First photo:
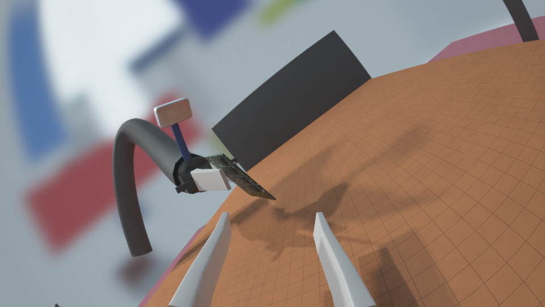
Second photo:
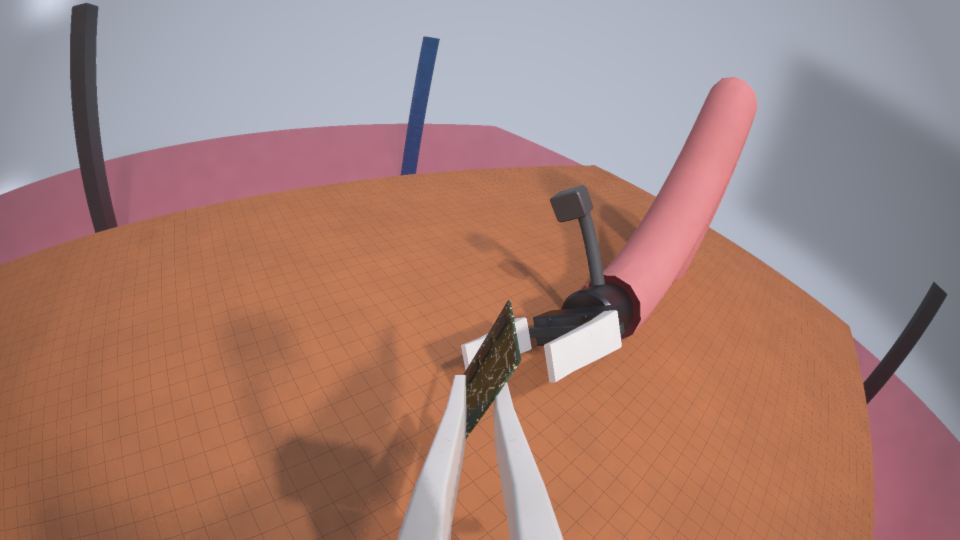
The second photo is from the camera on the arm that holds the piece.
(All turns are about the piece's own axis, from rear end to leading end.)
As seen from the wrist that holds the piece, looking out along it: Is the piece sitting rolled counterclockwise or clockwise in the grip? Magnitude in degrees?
Clockwise, 27°

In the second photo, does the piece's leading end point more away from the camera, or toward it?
Away

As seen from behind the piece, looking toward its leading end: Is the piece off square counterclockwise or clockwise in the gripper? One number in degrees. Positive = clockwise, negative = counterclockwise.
27

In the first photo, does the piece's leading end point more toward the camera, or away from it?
Toward
